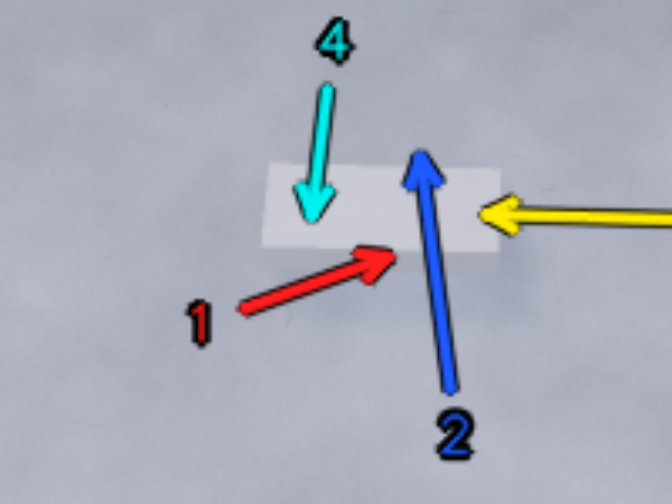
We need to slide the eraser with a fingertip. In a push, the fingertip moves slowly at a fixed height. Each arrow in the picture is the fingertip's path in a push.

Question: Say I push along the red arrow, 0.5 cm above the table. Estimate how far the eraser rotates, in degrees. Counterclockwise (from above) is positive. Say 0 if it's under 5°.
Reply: 0
